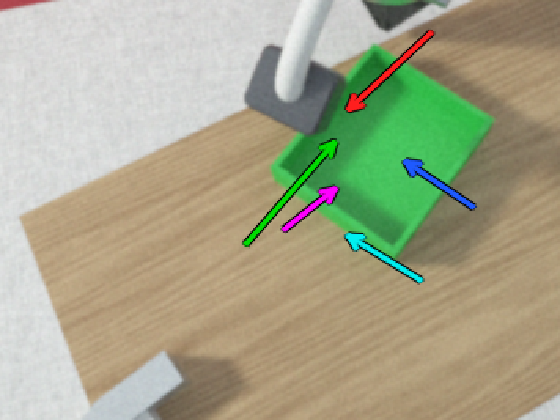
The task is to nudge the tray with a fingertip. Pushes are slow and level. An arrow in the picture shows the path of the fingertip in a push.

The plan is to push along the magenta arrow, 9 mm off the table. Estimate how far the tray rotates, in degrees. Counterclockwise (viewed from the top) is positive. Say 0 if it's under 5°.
0
